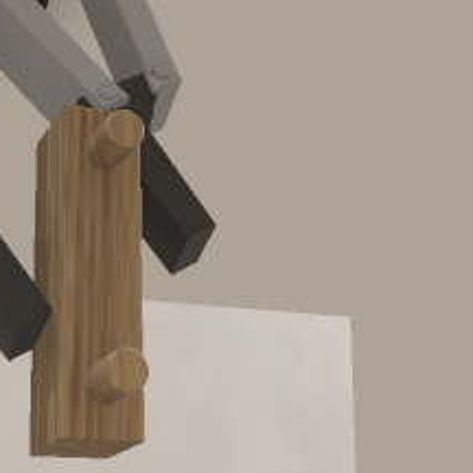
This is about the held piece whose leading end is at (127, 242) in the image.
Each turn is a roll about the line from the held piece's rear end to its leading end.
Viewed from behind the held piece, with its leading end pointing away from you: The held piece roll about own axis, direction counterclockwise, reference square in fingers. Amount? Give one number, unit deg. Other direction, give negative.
31
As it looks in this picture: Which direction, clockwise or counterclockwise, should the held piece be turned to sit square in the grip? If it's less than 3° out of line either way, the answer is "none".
counterclockwise
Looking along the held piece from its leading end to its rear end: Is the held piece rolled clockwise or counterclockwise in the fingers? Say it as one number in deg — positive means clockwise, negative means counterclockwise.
31
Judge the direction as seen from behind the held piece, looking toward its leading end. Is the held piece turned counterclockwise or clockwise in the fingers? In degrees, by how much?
31° counterclockwise
